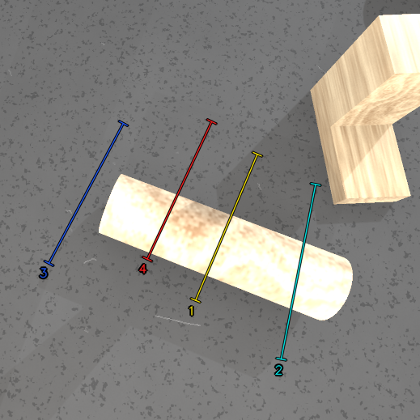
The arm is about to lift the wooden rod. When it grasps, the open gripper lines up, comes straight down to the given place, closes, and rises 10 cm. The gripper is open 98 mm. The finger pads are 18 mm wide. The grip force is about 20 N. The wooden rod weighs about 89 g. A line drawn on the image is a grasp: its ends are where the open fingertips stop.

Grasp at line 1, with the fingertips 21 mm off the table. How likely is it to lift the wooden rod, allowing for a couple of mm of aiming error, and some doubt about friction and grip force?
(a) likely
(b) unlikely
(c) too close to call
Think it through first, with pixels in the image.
Open fingertips: (195, 300) and (257, 154)
Way in: clear.
The fingers overlap it by 17 mm from their tips.
Width at the pads: 37 mm
Once gripped, the pads press on it about 5° from head-on.
Weight: about 89 g
Center of mass: (216, 244), 1 mm horizontally from the middle of where it's gripped
The pads can hold that.
Answer: a
